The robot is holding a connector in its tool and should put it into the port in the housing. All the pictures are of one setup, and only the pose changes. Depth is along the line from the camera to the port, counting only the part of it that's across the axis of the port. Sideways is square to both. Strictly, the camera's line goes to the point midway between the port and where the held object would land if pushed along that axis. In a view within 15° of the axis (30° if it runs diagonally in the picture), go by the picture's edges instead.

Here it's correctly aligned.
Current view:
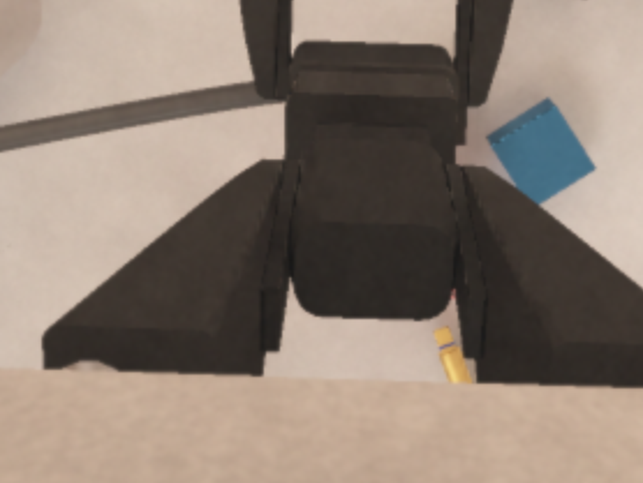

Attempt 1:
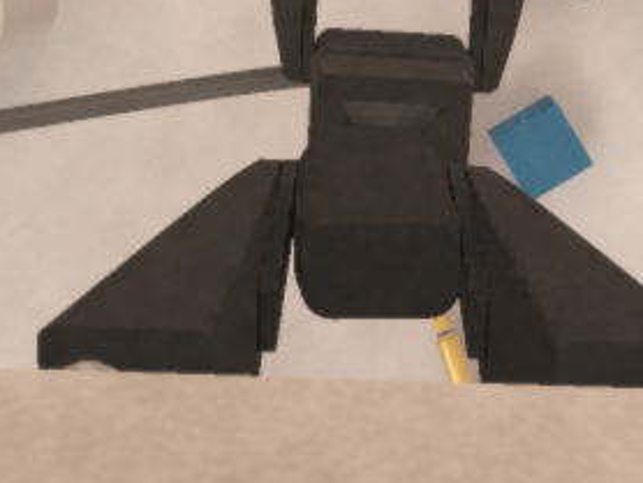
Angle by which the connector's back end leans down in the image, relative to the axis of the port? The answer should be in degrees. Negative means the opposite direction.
0

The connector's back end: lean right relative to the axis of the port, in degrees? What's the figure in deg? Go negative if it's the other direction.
2

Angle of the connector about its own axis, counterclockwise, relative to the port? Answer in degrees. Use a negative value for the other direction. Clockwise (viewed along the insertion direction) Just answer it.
3

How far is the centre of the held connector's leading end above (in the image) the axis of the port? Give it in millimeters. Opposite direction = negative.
0

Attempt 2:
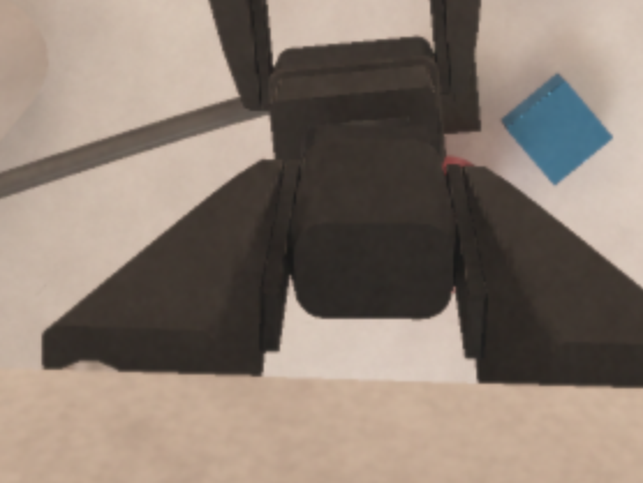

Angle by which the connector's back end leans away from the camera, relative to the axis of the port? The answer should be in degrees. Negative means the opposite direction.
0

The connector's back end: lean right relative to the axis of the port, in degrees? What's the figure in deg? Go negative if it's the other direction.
0

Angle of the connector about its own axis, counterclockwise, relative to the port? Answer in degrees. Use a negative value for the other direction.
-6

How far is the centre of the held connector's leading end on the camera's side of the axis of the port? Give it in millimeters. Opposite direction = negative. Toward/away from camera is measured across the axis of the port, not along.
0

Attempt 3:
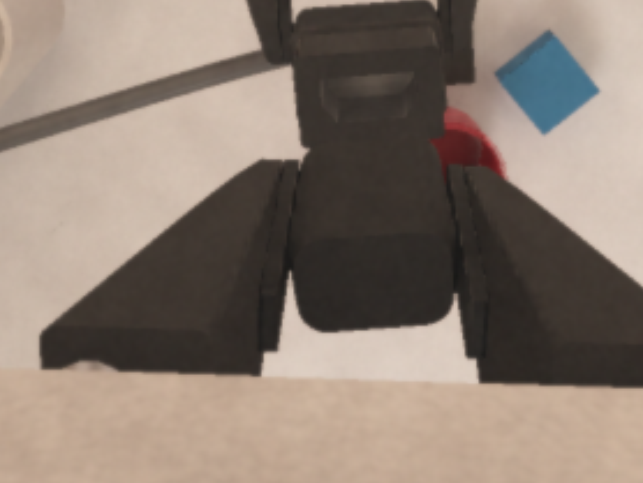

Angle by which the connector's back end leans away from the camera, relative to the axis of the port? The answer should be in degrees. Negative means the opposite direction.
0

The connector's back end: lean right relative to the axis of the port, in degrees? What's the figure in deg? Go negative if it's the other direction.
0

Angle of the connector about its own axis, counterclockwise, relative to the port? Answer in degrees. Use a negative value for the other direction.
0

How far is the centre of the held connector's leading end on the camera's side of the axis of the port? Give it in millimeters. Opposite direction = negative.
0

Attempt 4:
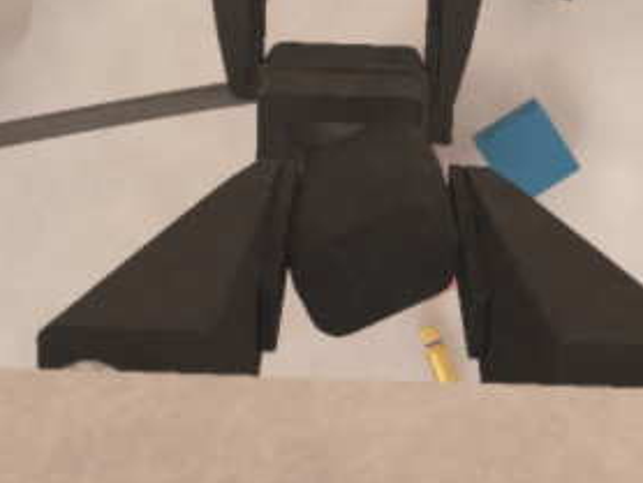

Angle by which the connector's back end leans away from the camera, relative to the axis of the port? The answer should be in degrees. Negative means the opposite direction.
0

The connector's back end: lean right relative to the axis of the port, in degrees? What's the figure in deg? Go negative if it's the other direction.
0

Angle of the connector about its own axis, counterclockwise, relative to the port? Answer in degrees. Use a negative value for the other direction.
28

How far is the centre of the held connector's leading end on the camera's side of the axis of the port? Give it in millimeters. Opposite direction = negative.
1

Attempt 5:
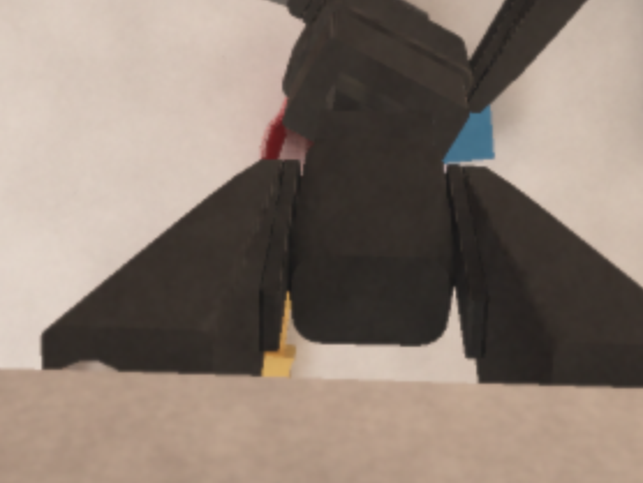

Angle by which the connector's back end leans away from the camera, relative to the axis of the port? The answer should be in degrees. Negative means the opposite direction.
1

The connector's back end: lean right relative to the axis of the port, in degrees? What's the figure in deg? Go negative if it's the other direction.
0

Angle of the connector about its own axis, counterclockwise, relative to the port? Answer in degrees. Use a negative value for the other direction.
28

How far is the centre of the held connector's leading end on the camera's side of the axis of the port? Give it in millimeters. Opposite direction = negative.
0

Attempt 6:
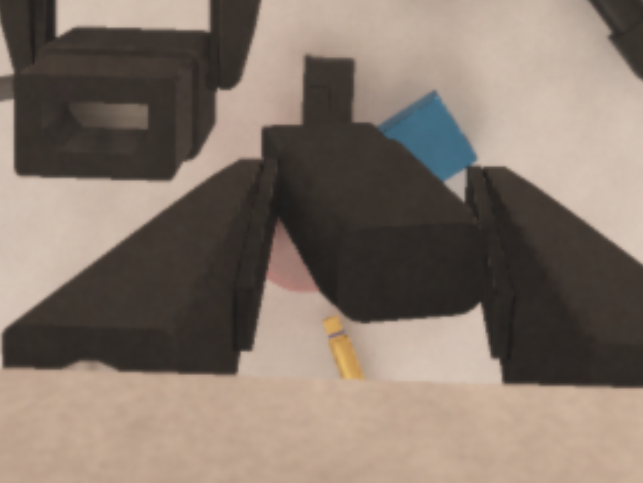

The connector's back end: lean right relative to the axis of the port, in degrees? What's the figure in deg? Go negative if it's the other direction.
14

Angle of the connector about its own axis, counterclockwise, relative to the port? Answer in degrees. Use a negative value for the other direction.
0
